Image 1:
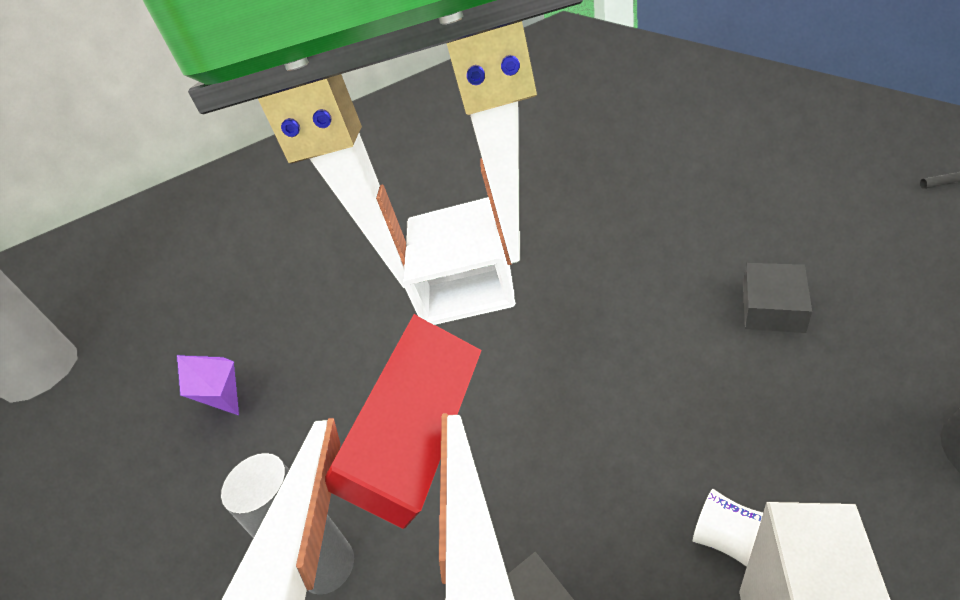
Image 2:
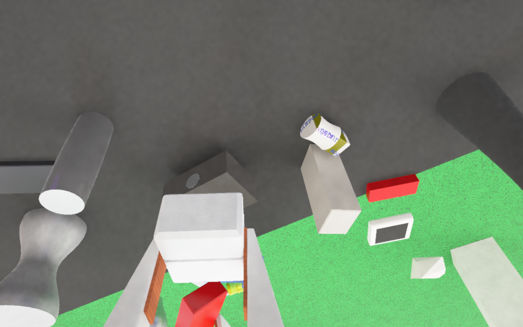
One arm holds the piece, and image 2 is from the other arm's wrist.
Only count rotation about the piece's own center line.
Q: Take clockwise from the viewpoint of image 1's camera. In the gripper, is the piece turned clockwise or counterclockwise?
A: clockwise
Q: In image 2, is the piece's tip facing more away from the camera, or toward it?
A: toward
